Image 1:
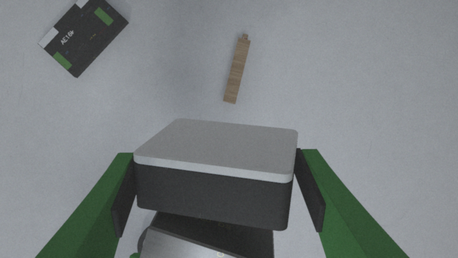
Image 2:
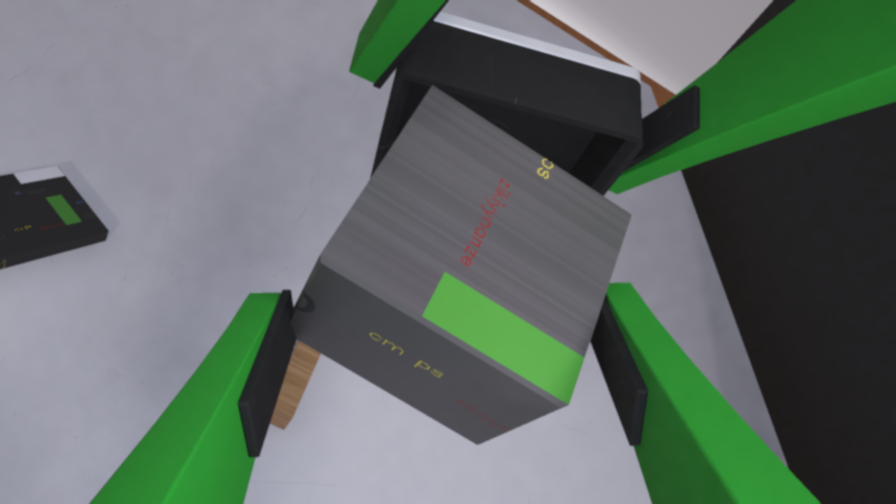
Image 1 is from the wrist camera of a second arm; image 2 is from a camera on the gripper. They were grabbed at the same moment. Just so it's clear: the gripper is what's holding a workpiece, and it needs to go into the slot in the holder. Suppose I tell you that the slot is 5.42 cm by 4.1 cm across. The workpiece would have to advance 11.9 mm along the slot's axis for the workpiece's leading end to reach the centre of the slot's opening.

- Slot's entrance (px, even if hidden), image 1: (222, 189)
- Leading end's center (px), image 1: (218, 218)
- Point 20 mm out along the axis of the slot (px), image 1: (221, 226)
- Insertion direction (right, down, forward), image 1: [0.03, -0.94, -0.33]
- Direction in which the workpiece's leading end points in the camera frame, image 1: [0.30, -0.88, -0.36]
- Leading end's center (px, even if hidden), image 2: (496, 193)
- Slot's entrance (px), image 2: (494, 167)
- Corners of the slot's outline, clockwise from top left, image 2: (409, 87), (626, 146), (561, 230), (381, 186)
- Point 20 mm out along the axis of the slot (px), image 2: (487, 231)
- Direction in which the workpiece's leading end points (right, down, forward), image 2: [0.39, -0.74, 0.55]
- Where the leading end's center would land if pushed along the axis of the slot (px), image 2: (500, 156)
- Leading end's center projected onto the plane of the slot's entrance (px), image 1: (219, 194)
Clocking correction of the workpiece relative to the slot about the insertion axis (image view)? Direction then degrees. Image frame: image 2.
CCW 8 deg
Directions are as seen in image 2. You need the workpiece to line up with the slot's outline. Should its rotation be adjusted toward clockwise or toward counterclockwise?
It should be adjusted toward counterclockwise.
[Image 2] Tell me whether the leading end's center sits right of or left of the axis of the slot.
Right
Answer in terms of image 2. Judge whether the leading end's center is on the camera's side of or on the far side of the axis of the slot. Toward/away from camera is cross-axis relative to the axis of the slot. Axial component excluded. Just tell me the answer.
Camera's side
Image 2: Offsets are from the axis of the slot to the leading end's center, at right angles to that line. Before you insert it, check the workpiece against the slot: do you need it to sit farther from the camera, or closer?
Farther
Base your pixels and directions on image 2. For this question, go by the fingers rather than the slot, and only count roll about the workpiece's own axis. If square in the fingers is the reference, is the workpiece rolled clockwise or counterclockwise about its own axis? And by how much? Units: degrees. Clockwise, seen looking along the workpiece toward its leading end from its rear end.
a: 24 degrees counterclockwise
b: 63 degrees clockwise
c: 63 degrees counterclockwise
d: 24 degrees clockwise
d
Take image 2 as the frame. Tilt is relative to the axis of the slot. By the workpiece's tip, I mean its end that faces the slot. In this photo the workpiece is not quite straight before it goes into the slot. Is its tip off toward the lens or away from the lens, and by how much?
Away from the lens, 5°
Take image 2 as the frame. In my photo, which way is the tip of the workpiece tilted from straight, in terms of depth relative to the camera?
Away from the camera
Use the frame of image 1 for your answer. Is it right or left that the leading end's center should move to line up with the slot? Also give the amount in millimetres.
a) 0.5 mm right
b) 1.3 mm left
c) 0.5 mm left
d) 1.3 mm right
d
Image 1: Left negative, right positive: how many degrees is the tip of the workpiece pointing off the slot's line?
16°
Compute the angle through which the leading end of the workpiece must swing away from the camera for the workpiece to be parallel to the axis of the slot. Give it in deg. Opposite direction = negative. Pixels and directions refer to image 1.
3
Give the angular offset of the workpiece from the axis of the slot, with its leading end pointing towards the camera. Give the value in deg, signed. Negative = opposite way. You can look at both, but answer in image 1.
3
